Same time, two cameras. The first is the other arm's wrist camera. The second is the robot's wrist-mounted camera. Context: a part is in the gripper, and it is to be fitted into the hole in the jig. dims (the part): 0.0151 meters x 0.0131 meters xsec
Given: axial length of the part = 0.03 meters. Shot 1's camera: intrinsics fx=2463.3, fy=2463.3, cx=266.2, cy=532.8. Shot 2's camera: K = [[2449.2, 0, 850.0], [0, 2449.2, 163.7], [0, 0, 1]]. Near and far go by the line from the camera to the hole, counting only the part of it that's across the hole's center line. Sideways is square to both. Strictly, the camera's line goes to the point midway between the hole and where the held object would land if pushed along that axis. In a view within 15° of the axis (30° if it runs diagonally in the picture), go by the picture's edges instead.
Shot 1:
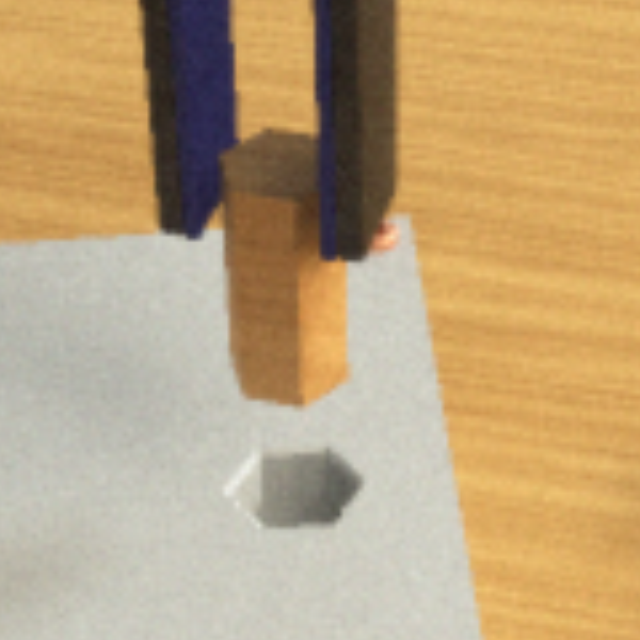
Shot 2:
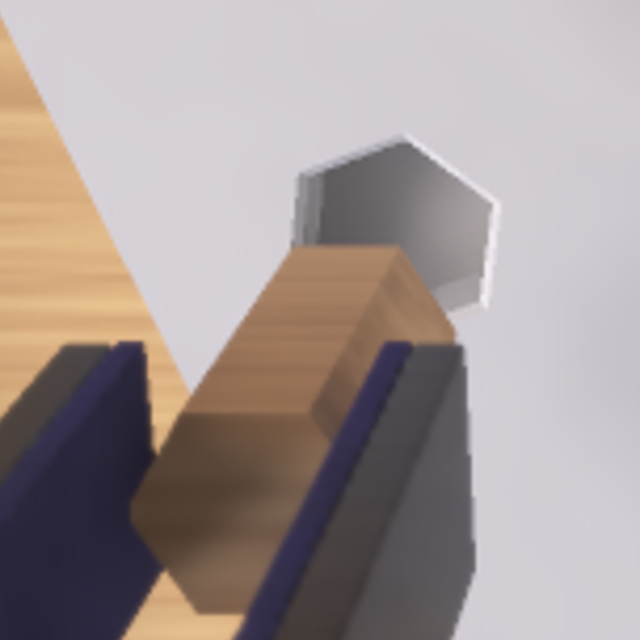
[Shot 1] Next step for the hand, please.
Turn the part 20.7 deg counterclockwise, as seen from its back end. Then guide it straight in.
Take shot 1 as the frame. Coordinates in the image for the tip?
[289, 369]
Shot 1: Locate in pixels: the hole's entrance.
[295, 486]
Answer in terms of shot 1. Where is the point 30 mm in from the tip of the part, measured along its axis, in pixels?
[280, 167]
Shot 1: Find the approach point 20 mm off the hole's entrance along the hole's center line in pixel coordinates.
[288, 361]
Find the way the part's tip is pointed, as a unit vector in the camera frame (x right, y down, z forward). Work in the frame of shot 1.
[0.04, 0.73, 0.68]
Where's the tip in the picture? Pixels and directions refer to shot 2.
[351, 333]
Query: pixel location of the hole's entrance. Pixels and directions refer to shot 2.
[393, 242]
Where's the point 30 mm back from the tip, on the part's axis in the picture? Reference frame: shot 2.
[253, 511]
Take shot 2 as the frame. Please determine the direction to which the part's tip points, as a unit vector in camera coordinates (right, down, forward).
[0.00, -0.29, 0.96]
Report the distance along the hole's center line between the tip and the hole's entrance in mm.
18.6 mm
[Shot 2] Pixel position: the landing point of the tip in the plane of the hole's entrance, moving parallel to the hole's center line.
[394, 243]
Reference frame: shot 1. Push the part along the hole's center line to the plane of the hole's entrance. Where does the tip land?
[295, 485]
